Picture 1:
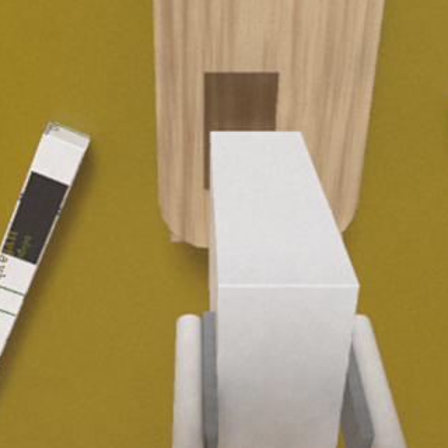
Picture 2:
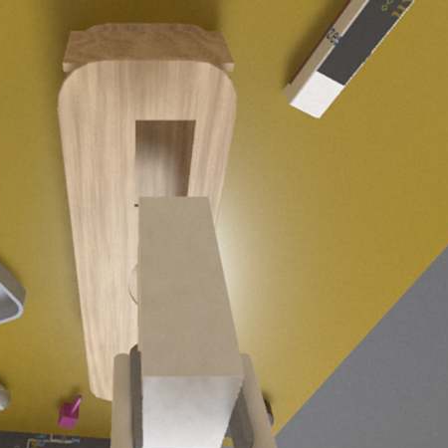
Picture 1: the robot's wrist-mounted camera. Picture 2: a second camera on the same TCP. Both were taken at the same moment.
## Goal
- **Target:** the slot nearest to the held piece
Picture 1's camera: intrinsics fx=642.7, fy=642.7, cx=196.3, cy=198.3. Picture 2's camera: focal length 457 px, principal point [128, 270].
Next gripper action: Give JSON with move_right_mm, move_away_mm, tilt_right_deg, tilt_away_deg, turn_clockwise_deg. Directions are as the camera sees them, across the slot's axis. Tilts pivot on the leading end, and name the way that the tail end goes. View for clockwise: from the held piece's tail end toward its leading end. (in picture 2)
{"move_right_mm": 0.3, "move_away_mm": 0.0, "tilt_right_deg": 0, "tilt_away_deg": 0, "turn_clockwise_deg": 0}
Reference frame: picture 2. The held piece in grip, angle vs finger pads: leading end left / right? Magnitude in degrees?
0 degrees
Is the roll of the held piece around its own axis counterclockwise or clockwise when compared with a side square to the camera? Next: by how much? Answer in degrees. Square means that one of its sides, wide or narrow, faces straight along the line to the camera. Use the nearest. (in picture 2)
clockwise, 8 degrees
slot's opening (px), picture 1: [239, 135]
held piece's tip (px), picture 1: [252, 204]
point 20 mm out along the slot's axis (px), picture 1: [243, 160]
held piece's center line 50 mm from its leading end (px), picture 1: [272, 331]
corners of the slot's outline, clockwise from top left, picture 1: [203, 71], [279, 71], [272, 192], [203, 192]
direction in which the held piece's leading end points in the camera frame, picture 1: [0.00, -0.46, 0.89]
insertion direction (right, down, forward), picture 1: [0.00, -0.46, 0.89]
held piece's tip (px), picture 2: [169, 243]
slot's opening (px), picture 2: [162, 166]
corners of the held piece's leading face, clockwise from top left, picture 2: [138, 196], [208, 196], [194, 283], [136, 283]
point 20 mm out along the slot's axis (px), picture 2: [165, 195]
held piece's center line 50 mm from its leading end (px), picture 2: [181, 371]
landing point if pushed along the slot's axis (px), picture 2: [162, 166]
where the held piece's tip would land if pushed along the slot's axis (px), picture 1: [240, 135]
